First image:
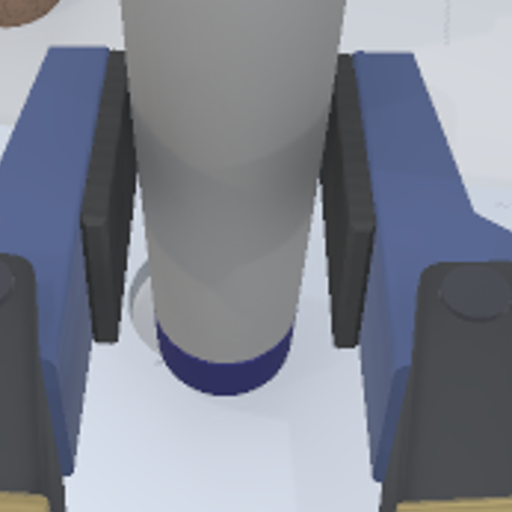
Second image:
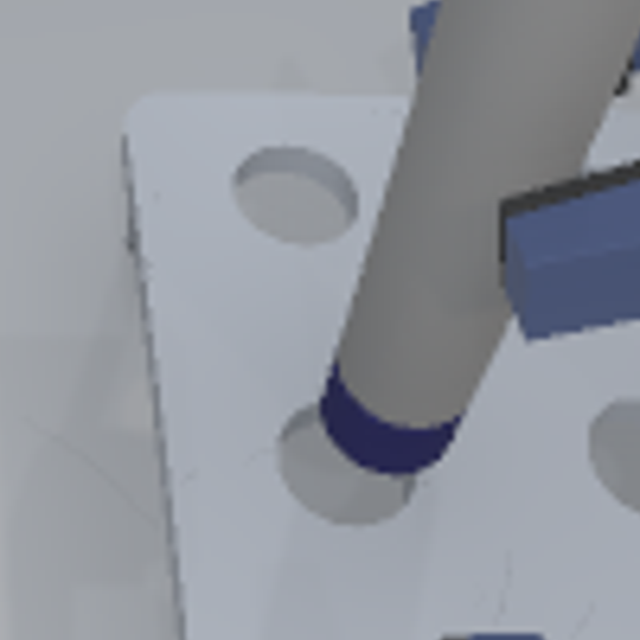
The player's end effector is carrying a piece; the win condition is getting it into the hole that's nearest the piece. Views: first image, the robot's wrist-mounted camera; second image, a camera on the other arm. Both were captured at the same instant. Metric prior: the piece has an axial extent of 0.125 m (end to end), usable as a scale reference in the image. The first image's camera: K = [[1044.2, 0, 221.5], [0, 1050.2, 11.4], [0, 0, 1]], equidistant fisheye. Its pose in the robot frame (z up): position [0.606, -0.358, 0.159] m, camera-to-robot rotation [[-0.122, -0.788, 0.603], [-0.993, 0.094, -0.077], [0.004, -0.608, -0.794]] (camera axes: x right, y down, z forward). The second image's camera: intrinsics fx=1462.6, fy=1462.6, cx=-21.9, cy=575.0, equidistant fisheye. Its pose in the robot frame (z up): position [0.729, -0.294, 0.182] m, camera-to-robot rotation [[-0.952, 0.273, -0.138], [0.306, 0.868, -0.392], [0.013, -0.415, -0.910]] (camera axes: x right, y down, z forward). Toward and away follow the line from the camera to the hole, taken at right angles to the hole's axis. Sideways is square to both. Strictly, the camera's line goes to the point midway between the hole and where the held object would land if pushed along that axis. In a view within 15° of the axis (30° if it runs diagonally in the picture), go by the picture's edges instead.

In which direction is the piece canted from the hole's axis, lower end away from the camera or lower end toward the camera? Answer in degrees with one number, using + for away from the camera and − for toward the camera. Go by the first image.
-3
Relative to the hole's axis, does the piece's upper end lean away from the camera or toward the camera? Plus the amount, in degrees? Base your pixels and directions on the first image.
3° away
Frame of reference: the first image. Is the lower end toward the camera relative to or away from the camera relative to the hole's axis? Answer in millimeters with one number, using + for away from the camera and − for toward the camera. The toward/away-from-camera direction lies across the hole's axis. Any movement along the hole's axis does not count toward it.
-6.0
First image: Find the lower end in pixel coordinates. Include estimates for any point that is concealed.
x=224, y=336
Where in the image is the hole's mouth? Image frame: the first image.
x=195, y=301
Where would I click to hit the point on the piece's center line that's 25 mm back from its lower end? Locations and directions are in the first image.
x=226, y=247
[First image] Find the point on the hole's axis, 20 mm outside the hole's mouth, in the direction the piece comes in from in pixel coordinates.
x=192, y=237
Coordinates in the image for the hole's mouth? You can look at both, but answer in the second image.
x=347, y=461
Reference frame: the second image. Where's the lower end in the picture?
x=386, y=418
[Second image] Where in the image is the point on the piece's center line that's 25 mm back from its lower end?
x=432, y=302
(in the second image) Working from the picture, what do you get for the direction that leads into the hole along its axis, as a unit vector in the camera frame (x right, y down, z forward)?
[-0.01, 0.42, 0.91]
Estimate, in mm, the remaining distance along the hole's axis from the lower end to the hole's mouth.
2.4 mm
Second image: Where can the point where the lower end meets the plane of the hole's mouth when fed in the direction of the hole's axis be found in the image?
x=381, y=427
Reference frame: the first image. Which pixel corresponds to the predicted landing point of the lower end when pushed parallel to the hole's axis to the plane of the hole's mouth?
x=224, y=342
